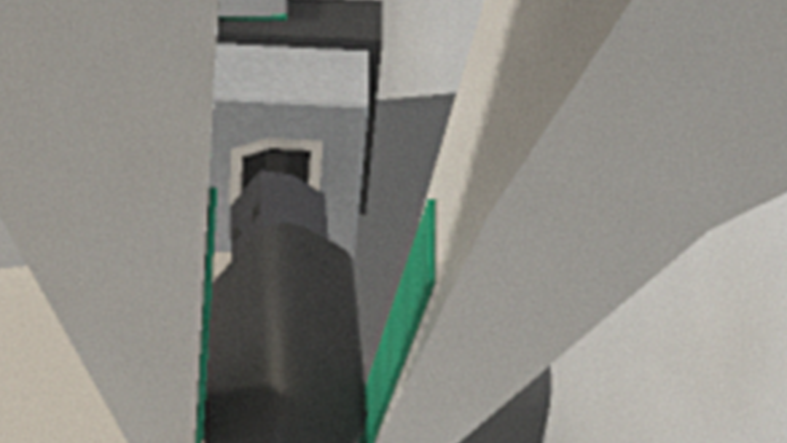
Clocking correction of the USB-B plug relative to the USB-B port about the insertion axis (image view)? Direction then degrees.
CCW 33 deg

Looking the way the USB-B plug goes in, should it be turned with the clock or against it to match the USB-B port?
Against it

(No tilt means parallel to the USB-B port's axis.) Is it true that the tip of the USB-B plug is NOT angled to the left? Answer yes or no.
no

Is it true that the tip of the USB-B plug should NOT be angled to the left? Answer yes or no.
yes

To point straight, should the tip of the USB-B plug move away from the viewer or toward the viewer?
away

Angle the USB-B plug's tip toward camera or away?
away

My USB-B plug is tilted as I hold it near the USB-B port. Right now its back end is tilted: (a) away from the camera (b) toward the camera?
a

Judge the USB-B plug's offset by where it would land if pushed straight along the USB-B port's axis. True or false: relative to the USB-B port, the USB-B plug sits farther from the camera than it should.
False
